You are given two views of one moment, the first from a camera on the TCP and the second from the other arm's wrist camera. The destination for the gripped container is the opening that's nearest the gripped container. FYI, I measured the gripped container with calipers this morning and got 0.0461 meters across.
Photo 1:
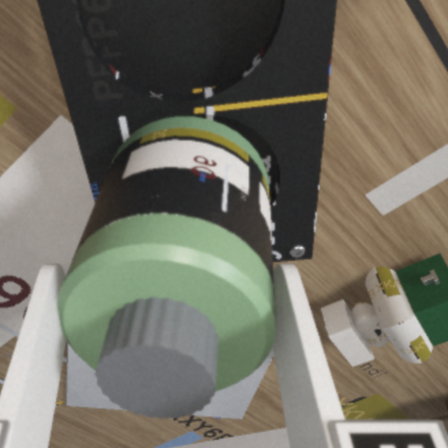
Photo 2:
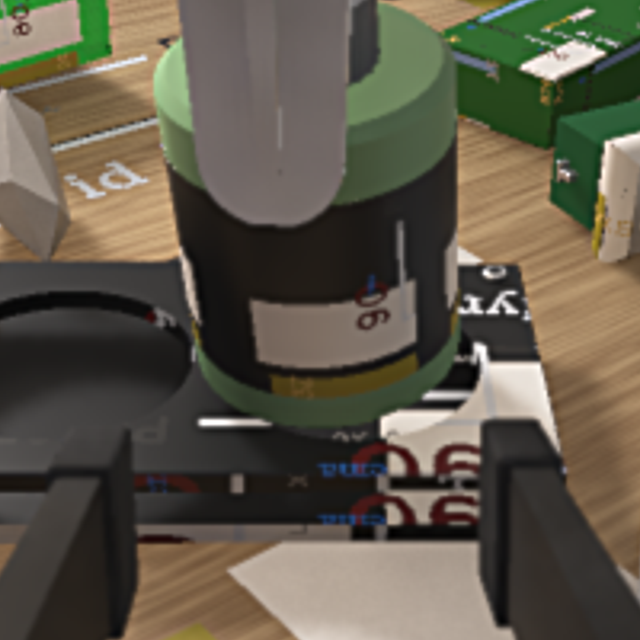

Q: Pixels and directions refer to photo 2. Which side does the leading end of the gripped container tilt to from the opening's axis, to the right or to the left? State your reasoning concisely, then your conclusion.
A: Leading end at (329, 347)
20 mm back along its center line: (321, 256)
If it were straight, that would be at (330, 249)
The difference has a component of 8.7 px to the left
At about 5.93 px/mm, that's 8.7 / 5.93 = 1.5 mm
Its tail end leans asin(1.5 / 20) = 4° that way, so its leading end points to the right
Answer: Right
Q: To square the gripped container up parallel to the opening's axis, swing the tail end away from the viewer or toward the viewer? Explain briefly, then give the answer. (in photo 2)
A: If it were straight, the gripped container would be seen about 57° from end-on
It's seen about 50° from end-on
Its tail end leans 57 - 50 = 7° toward the viewer, so its leading end points away from the viewer
Answer: Away
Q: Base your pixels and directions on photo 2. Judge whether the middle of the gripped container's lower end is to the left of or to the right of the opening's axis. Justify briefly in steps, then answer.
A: Leading end at (329, 347), opening at (349, 360)
Gap along the axis ≈ 5.0 mm
Pushed straight in, it lands at (329, 371)
Its miss has a component of 20.2 px to the left
Scale that way ≈ 5.54 px/mm
Offset = 20.2 / 5.54 = 3.6 mm
Answer: Left
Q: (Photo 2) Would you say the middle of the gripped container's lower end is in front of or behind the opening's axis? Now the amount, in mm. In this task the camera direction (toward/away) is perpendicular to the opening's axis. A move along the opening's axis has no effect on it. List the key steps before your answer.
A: Photo 2: leading end at (329, 347), opening at (349, 360)
Photo 1: leading end at (188, 188), opening at (199, 187)
Let g be the gap along the axis, d the offset away from photo 2's camera, and s the offset to the right in photo 2
s ≈ -3.6 mm
In photo 2 it looks 2.2 mm out along the axis: 0.83 g + 0.56 d = 2.2
In photo 1 it looks -3.4 mm across the axis (right is positive): 1.0 d = -3.4
Solving: g = 4.9 mm, d = -3.4 mm
Answer: In front, 3.4 mm
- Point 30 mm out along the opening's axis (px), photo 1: (204, 256)
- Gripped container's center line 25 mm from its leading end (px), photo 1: (179, 241)
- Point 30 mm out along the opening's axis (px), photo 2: (352, 213)
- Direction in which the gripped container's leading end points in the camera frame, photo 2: [0.03, 0.73, 0.68]
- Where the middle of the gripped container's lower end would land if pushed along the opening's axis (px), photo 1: (187, 178)
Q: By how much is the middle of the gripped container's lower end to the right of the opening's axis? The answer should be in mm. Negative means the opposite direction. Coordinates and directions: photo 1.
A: -3.5
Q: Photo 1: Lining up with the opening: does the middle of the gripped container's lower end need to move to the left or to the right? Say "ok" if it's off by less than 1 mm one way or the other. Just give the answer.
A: Right
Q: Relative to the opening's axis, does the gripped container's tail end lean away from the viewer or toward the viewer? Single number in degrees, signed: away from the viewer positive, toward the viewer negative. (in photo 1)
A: -4
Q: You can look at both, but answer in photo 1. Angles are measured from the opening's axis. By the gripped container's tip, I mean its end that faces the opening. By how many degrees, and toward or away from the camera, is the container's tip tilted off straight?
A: 4 degrees, away from the camera.
